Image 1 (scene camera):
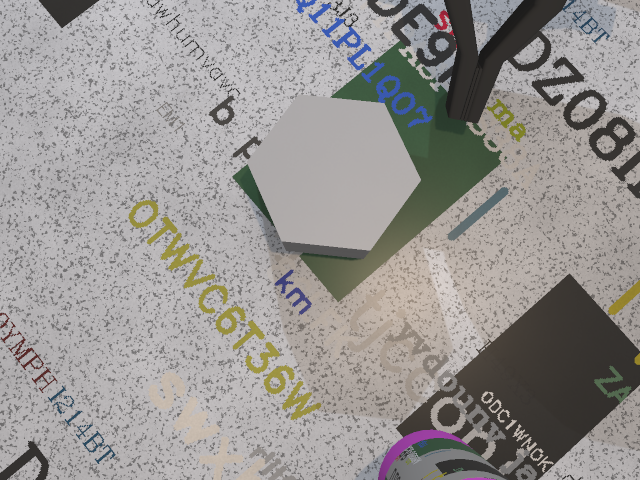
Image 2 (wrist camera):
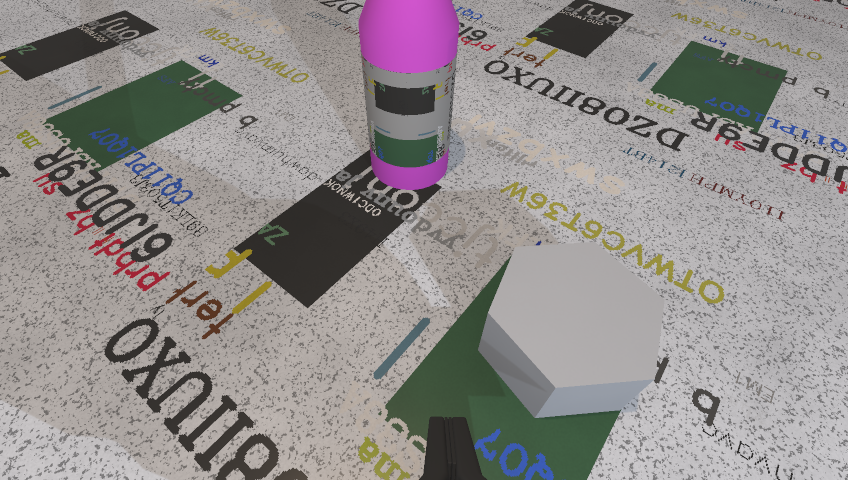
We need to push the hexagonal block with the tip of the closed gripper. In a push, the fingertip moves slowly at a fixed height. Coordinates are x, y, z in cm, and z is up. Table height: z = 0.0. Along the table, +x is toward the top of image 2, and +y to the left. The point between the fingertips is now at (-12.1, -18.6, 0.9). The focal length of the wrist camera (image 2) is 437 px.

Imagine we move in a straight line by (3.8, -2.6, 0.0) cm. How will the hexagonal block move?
It slides, and turns clockwise by about 20° (seen from above).

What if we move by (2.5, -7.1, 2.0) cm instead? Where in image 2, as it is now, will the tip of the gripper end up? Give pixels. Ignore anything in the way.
(670, 341)

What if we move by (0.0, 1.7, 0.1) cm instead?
(394, 439)

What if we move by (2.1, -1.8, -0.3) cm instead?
(495, 380)

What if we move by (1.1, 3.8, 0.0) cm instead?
(331, 403)
